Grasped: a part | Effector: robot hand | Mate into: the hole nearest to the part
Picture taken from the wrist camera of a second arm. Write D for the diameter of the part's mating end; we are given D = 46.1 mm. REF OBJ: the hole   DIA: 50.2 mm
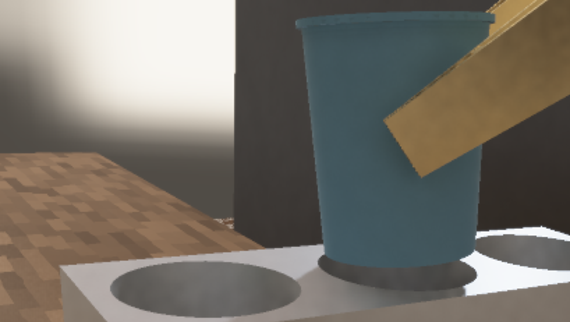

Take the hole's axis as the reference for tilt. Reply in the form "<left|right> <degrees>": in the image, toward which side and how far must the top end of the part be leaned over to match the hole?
right 6
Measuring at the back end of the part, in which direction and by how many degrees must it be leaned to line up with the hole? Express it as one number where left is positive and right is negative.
-6°
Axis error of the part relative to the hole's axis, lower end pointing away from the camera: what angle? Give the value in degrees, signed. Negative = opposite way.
-1
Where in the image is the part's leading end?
(399, 248)
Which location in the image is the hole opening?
(397, 266)
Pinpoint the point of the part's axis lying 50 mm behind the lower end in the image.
(396, 76)
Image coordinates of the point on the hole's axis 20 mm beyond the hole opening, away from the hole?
(403, 202)
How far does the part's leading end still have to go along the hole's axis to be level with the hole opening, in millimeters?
6 mm
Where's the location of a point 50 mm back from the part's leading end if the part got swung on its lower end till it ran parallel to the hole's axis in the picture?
(414, 76)
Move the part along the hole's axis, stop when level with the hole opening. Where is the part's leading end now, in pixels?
(397, 269)
